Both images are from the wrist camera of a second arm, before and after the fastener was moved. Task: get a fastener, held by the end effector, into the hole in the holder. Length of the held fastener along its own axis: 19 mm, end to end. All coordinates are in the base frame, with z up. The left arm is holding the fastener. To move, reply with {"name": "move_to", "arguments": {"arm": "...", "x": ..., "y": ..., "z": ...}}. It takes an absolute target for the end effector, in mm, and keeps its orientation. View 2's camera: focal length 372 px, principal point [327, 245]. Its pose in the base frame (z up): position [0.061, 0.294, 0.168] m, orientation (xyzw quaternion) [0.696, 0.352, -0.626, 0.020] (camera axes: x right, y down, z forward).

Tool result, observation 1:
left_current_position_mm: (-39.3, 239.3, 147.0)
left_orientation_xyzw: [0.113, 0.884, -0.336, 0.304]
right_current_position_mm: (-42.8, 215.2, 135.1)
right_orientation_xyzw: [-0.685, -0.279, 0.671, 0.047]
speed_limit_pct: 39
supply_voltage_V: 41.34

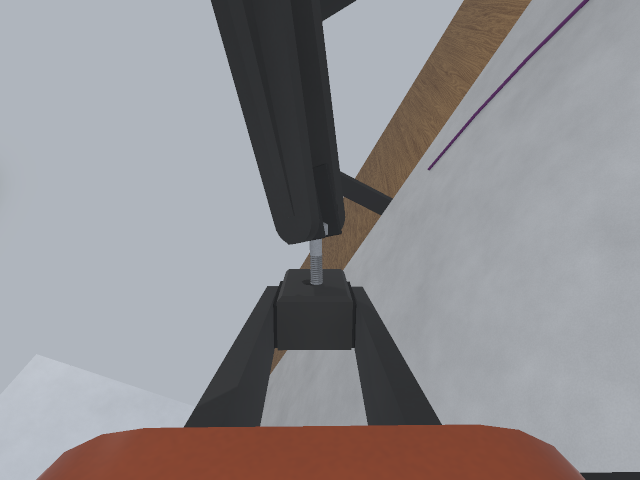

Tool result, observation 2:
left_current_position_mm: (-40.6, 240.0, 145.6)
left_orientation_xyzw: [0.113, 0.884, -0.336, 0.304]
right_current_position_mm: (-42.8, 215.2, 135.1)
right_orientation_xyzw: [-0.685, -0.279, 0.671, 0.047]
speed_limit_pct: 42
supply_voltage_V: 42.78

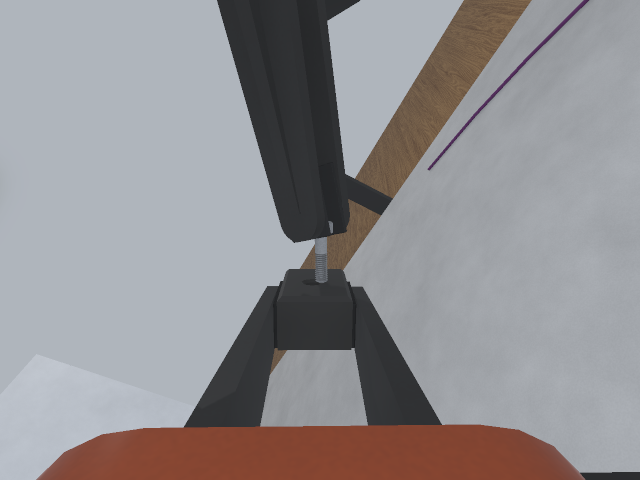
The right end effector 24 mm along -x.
{"name": "move_to", "arguments": {"arm": "right", "x": -66.8, "y": 215.2, "z": 135.1}}

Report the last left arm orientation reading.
[0.113, 0.884, -0.336, 0.304]
